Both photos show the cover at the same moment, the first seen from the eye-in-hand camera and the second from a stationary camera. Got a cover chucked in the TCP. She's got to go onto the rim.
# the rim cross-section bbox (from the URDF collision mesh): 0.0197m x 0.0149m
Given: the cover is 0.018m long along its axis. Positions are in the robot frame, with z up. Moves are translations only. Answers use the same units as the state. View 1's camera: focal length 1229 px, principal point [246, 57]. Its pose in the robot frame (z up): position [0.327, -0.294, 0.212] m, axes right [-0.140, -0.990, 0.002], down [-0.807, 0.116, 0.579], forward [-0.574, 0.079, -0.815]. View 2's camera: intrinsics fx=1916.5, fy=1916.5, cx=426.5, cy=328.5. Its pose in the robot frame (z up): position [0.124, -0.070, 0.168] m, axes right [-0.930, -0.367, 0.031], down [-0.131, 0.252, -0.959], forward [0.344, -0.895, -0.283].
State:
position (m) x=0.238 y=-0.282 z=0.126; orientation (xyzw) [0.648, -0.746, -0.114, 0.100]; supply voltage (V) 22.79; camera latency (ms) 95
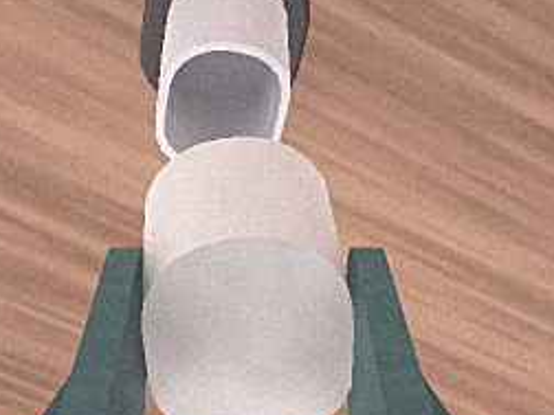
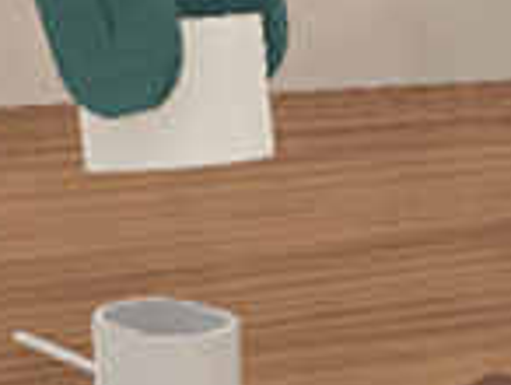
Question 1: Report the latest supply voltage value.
22.79 V
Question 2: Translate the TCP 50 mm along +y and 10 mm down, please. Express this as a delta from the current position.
x=0.000 y=0.050 z=-0.010
